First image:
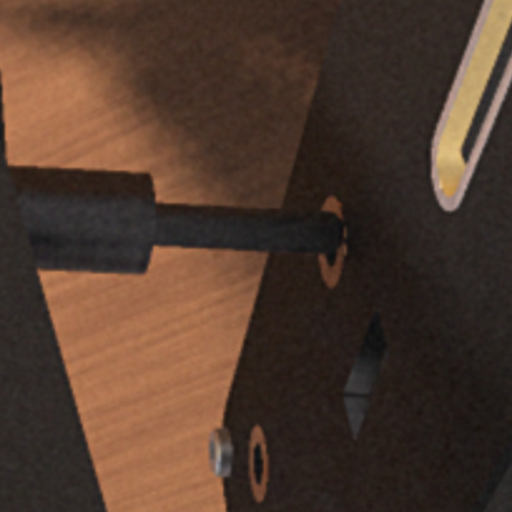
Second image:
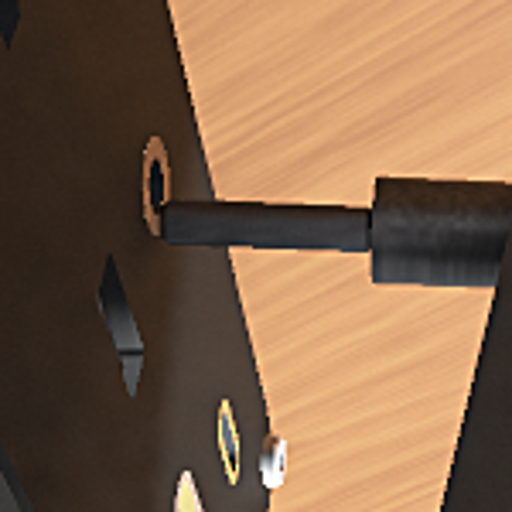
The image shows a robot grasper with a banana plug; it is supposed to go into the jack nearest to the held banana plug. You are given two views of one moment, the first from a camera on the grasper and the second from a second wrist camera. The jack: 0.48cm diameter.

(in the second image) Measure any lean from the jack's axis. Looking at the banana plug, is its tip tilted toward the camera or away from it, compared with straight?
toward

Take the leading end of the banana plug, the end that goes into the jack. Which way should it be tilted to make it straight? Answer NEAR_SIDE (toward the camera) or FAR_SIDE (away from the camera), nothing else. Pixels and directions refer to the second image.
FAR_SIDE

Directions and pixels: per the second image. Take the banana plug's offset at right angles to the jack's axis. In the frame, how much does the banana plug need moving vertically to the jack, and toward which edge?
3.0 mm, toward the top edge

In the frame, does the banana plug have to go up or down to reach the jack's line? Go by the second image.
It has to go up in the frame.

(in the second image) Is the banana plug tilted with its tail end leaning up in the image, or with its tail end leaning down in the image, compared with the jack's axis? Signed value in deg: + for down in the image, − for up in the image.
+2

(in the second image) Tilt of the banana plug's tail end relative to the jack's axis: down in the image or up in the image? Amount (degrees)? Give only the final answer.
2° down

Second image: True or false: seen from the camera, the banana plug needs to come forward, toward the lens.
True

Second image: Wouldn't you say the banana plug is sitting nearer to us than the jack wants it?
No

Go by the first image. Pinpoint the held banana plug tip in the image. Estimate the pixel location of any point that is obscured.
[338, 233]

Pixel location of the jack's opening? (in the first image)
[331, 241]

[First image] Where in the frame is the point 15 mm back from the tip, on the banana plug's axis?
[177, 225]

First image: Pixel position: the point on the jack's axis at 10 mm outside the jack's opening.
[225, 241]

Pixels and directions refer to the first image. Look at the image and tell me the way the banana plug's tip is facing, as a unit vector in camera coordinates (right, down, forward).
[1.00, 0.05, 0.08]

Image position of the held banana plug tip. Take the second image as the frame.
[162, 221]

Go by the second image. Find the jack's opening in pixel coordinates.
[156, 186]

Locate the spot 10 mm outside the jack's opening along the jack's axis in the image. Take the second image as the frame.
[274, 186]

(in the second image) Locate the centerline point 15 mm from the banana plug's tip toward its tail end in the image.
[339, 228]

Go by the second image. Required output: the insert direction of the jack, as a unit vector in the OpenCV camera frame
[-1.00, 0.00, -0.04]

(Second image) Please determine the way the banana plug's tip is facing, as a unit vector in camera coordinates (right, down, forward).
[-1.00, -0.04, -0.09]

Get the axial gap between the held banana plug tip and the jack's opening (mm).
0.2

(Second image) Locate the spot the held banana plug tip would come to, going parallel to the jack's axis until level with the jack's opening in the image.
[159, 221]

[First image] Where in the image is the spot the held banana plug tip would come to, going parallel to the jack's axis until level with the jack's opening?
[341, 233]

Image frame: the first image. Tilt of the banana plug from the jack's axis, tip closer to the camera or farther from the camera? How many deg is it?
3° farther

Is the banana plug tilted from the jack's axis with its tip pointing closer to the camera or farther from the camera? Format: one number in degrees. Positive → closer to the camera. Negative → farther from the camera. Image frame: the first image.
-3

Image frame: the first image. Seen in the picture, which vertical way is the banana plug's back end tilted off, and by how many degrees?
Up, 3°

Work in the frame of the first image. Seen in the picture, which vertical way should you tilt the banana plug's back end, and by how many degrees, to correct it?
Down, 3°
